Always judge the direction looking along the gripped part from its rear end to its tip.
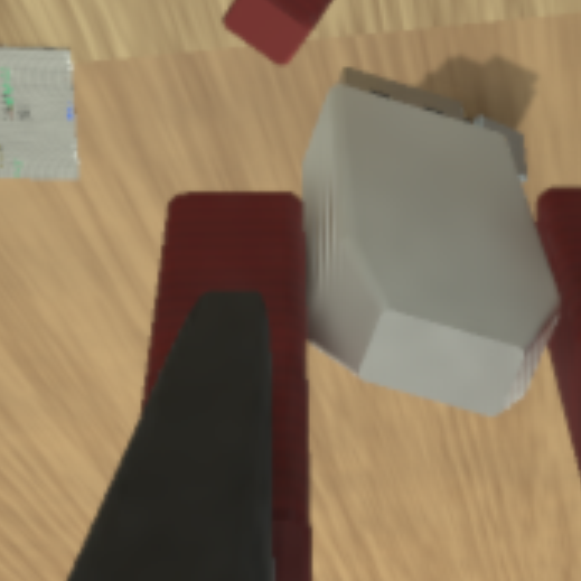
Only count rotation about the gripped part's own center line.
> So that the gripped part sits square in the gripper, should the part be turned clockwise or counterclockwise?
counterclockwise
